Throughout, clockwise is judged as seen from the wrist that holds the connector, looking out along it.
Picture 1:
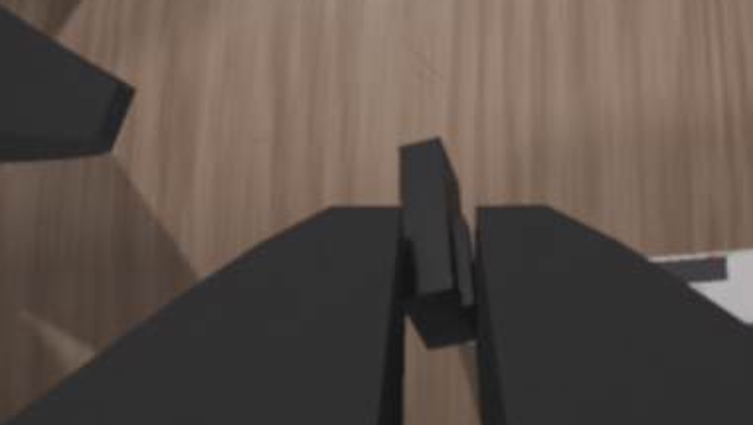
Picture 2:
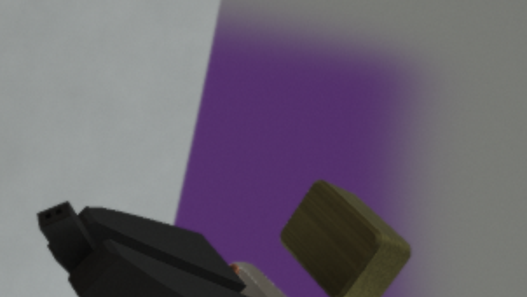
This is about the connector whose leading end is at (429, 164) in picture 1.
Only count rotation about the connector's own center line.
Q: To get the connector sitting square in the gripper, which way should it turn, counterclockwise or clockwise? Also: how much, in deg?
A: Clockwise, 16.2°
